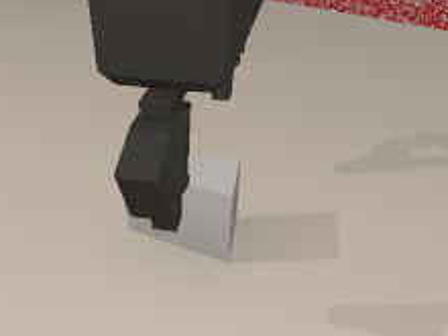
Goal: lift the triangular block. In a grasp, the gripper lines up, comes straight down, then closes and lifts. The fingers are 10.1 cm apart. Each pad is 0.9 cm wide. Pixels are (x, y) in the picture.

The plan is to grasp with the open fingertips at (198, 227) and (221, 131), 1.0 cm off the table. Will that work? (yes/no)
no
